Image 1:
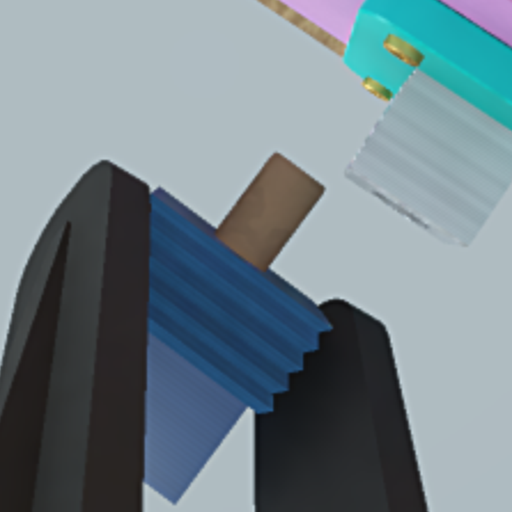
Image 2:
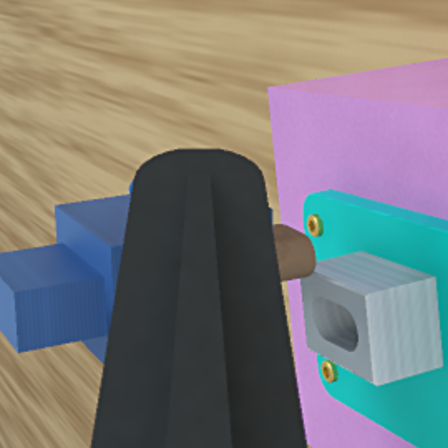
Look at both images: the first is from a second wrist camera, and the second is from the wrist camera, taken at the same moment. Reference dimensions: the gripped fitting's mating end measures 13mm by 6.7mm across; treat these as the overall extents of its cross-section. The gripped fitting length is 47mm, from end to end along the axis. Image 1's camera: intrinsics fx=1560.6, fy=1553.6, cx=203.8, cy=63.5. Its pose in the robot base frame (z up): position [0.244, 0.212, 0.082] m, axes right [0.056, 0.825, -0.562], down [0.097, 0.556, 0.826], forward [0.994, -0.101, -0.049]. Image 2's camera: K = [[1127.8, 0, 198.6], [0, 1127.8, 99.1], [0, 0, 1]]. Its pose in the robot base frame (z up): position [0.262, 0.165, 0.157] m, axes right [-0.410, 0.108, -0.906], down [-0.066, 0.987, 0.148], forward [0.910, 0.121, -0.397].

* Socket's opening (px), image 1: [400, 209]
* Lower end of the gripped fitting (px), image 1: [300, 169]
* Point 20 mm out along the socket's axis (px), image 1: [292, 370]
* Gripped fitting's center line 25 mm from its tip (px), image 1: [161, 356]
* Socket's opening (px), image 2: [334, 323]
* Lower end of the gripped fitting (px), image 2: [295, 249]
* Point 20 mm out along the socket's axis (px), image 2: [216, 354]
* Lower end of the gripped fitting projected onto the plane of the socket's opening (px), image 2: [308, 246]
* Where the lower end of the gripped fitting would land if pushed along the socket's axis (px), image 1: [311, 152]
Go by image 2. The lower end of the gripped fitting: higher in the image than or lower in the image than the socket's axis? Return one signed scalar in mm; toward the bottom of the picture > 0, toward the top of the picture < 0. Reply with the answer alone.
-12
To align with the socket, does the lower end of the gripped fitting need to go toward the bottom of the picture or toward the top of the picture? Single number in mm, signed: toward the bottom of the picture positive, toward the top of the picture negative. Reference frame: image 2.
+12
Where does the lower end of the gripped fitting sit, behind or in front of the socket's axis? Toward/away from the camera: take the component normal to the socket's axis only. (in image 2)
Behind
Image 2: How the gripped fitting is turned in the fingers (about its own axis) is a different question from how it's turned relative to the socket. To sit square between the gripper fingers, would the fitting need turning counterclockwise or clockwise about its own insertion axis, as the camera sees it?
Clockwise
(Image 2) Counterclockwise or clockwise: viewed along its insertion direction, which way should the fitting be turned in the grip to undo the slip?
It should be turned clockwise in the grip.
